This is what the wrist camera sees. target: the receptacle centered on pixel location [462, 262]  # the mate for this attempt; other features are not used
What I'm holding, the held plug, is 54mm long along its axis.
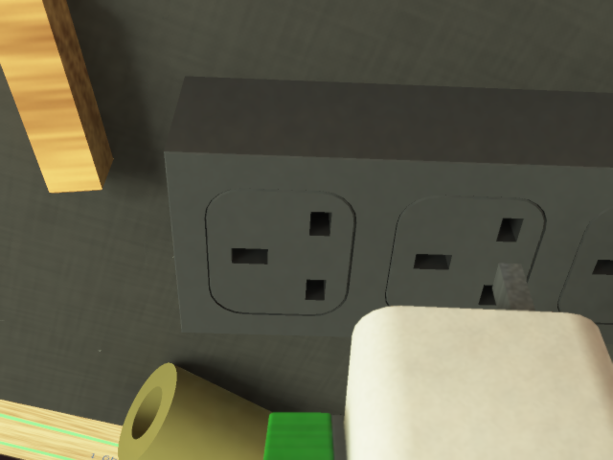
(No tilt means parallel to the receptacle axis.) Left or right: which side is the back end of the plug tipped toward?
Left

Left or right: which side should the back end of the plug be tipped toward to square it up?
Right

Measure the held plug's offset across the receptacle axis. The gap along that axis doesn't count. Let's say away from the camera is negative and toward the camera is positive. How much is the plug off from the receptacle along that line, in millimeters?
+22.3 mm

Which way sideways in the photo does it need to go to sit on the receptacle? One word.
right
